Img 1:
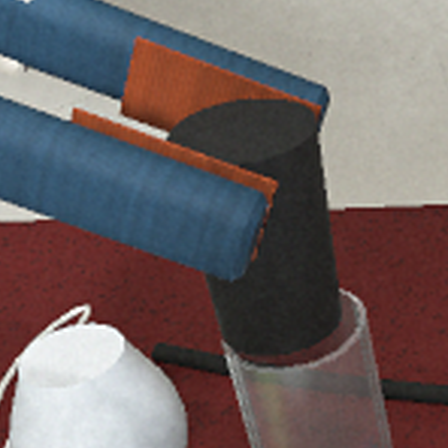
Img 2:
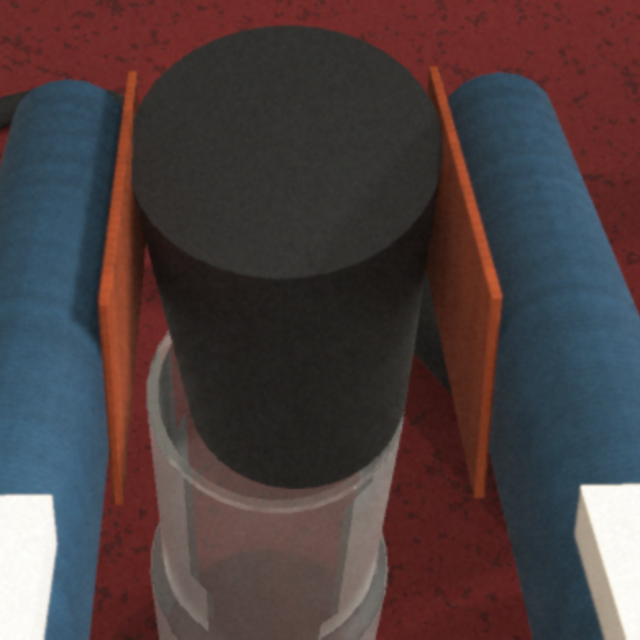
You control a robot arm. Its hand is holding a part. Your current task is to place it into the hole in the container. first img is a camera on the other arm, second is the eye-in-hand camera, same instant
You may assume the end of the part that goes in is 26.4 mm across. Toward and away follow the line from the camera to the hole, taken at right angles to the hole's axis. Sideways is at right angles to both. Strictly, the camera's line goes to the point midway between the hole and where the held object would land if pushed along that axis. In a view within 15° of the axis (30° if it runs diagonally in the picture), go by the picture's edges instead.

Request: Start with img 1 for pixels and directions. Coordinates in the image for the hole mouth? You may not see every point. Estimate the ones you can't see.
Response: x=294, y=325

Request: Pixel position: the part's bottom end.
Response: x=282, y=320

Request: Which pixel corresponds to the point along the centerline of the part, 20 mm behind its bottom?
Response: x=265, y=241

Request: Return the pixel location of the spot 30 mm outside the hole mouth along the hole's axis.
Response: x=267, y=210

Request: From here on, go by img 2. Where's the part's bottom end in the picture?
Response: x=296, y=386

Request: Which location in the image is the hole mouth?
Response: x=275, y=388

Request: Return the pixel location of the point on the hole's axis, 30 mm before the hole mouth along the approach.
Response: x=281, y=248

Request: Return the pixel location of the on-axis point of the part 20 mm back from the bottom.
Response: x=291, y=294

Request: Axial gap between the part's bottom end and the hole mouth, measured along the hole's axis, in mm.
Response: 3.2 mm

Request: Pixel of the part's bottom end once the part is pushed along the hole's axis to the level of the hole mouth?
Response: x=295, y=399

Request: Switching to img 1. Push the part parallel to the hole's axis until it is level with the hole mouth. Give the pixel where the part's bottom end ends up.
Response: x=285, y=332

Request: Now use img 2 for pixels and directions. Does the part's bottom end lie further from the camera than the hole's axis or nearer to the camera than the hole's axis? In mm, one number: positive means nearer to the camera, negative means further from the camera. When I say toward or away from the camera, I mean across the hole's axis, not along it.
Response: 1.2

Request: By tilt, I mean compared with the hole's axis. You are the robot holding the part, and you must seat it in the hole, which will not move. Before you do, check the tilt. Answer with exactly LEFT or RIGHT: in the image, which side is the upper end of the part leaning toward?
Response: LEFT
